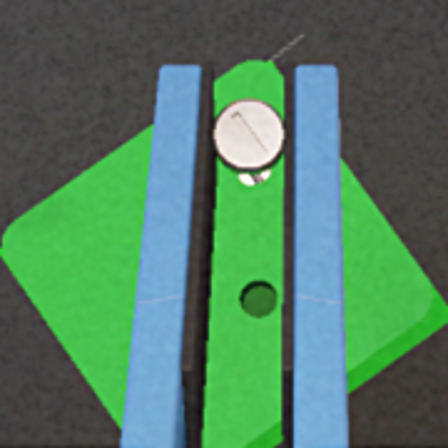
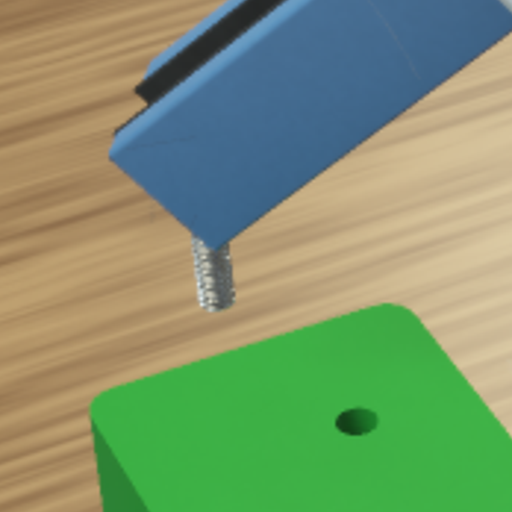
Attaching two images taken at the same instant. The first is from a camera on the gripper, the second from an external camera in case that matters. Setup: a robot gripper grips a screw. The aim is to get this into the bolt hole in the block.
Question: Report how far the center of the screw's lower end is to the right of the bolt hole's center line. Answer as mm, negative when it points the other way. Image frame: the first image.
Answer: -0.2
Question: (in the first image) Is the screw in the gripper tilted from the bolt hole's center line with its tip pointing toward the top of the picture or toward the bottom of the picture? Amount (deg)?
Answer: Down, 1°
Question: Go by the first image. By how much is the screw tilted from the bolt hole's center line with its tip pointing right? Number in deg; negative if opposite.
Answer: 0
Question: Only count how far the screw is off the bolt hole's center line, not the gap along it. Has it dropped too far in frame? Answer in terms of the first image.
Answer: No
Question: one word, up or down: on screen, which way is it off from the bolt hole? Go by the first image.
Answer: up
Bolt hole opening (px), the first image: (258, 298)
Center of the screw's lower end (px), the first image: (253, 168)
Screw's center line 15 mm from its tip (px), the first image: (249, 139)
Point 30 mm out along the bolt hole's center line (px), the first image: (249, 276)
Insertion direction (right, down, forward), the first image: [0.00, 0.12, 0.99]
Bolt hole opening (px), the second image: (357, 421)
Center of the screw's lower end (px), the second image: (217, 301)
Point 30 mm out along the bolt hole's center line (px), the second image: (333, 116)
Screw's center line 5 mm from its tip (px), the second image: (211, 250)
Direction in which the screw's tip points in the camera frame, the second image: [0.04, 0.82, 0.57]
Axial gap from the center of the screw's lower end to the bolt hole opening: 11.5 mm
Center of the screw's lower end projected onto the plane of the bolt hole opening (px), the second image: (229, 413)
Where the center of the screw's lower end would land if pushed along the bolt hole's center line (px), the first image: (256, 184)
